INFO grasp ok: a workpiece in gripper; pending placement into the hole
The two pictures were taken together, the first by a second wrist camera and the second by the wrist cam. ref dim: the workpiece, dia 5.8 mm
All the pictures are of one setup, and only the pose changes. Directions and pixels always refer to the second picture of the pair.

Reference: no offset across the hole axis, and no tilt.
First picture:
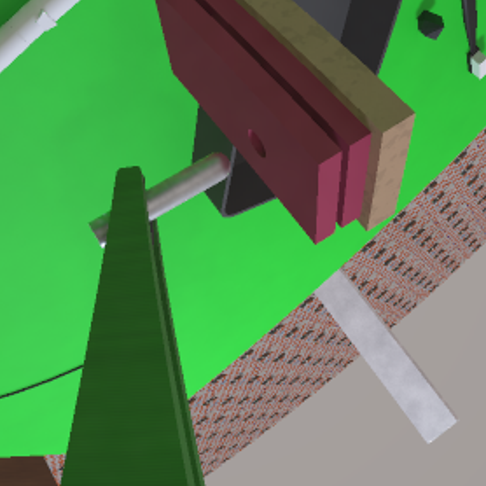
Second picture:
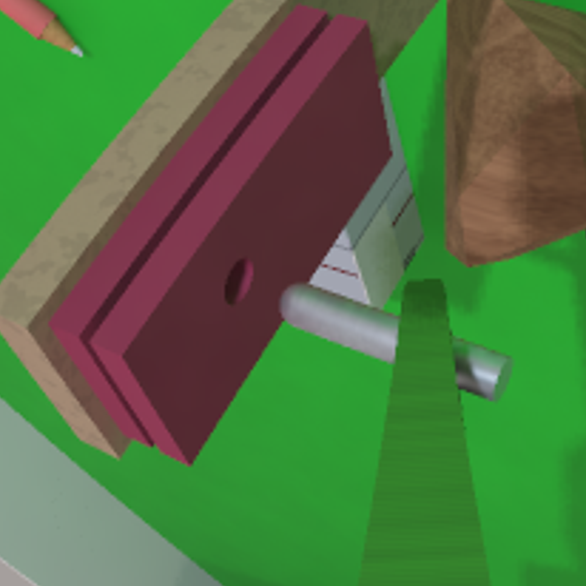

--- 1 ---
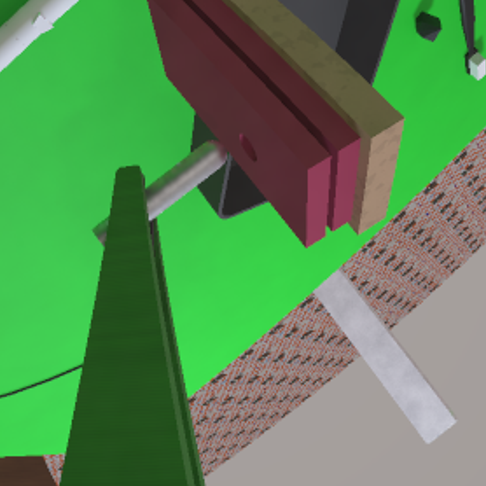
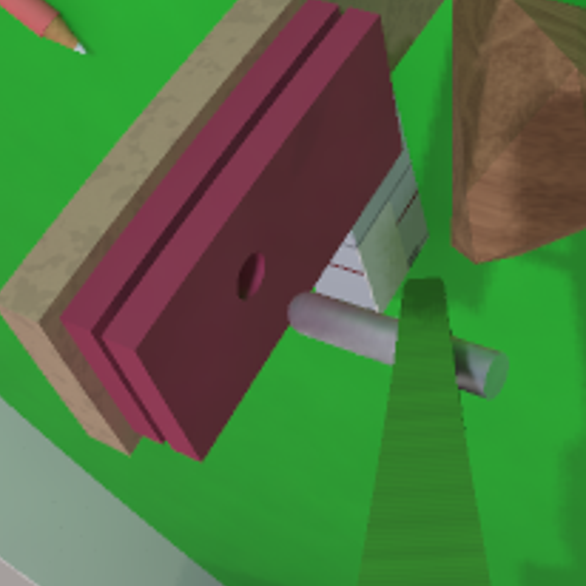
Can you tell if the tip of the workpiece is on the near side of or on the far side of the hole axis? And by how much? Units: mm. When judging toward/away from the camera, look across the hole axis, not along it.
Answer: 4.1 mm to the far side
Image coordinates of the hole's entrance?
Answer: (251, 276)
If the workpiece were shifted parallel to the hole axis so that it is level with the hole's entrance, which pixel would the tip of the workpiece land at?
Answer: (259, 295)

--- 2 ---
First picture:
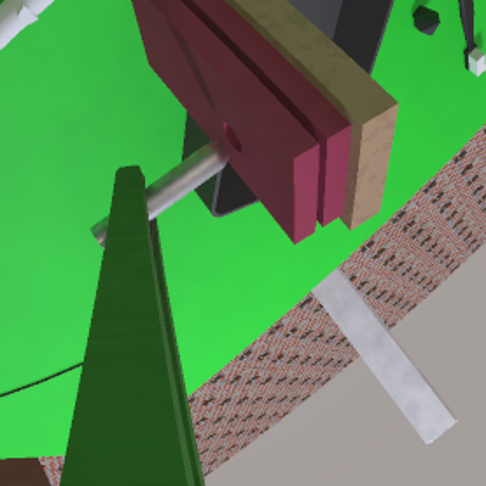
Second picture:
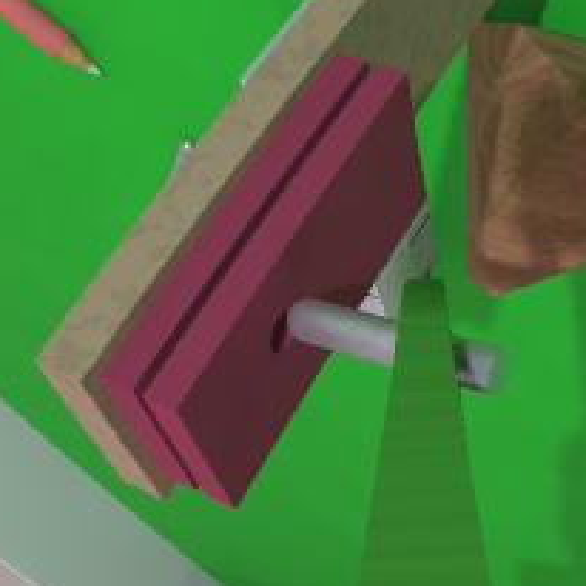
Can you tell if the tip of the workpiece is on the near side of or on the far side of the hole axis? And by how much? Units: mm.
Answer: 2.6 mm to the near side
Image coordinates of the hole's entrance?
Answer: (284, 331)
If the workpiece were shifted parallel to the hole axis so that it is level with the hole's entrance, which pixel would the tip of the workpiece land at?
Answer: (282, 311)

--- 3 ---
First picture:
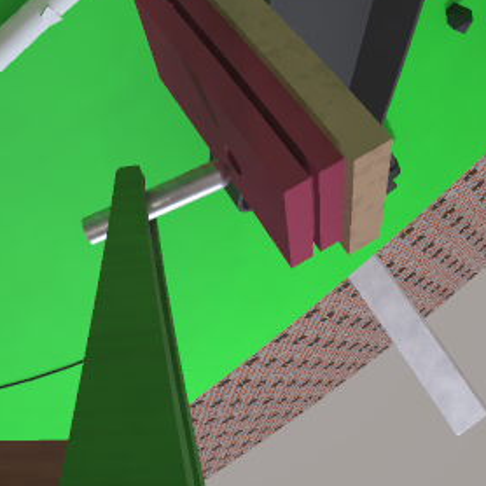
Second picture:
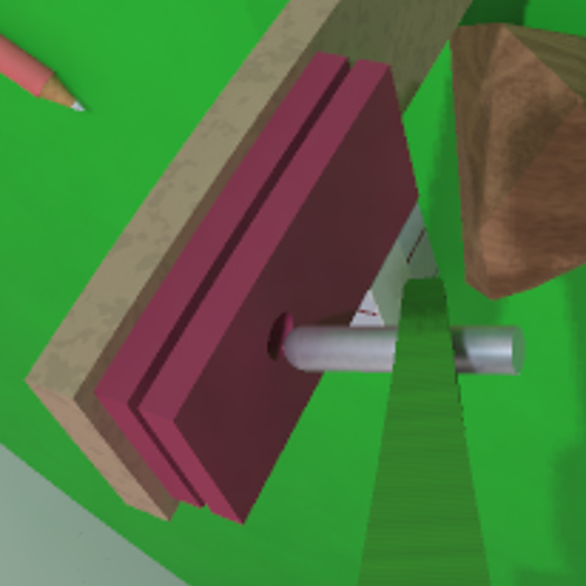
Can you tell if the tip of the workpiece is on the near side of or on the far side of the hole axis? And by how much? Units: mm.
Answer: 0.5 mm to the near side
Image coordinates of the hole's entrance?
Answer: (280, 336)
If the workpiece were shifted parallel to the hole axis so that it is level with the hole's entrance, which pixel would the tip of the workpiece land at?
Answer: (276, 344)
